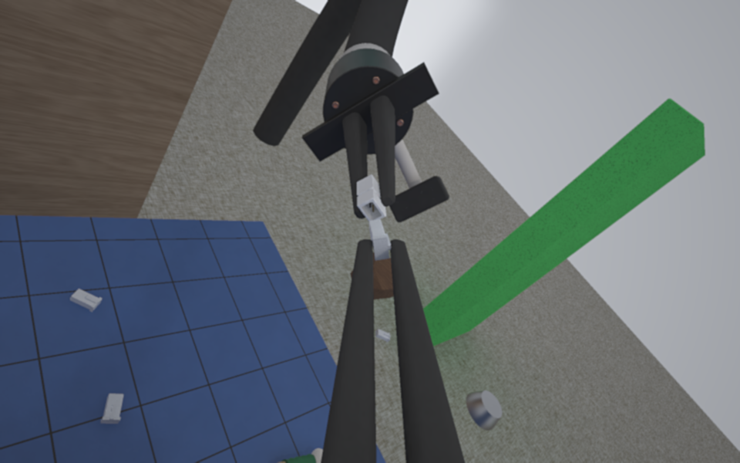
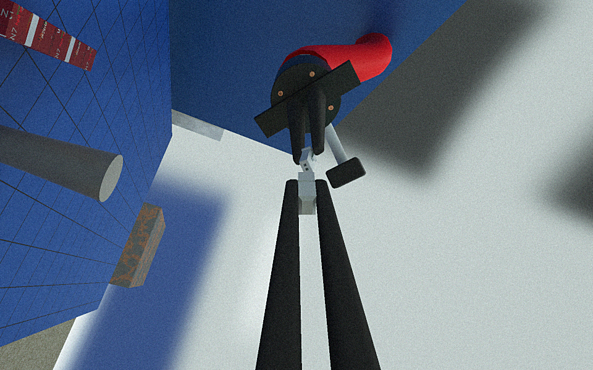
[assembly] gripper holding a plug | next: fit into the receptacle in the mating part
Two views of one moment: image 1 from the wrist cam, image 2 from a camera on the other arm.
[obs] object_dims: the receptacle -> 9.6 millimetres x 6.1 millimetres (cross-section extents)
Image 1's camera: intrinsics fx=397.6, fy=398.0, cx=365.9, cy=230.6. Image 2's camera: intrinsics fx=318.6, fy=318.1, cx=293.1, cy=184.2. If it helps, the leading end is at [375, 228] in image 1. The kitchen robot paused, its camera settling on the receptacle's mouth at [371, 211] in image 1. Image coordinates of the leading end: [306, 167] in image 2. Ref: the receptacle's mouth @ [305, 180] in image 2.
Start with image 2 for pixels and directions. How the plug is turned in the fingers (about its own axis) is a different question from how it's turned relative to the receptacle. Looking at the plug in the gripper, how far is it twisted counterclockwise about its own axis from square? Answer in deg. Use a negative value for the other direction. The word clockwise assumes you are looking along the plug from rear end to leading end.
7

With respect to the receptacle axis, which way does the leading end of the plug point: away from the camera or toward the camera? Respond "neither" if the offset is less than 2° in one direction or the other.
Toward

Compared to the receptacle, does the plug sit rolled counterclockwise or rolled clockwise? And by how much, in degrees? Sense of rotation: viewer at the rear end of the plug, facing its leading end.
25° clockwise

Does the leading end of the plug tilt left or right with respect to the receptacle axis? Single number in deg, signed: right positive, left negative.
-9

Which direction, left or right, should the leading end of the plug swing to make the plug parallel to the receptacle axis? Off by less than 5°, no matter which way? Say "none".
Right

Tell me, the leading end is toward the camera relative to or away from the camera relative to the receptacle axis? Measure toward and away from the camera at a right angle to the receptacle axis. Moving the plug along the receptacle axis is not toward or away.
Toward

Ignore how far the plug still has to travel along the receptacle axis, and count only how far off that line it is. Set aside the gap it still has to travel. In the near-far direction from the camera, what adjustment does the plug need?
Move it farther from the camera.
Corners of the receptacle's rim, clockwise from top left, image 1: [361, 207], [372, 201], [382, 215], [371, 221]
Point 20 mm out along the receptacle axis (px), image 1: [373, 237]
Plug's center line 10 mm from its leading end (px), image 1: [378, 239]
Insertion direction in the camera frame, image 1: [-0.02, -0.61, 0.79]
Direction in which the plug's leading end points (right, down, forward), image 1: [-0.11, -0.48, 0.87]
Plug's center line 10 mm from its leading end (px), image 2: [307, 159]
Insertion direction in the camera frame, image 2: [0.00, 0.58, -0.82]
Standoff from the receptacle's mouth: 12 mm
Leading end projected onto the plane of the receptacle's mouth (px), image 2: [306, 178]
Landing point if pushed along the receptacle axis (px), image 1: [374, 213]
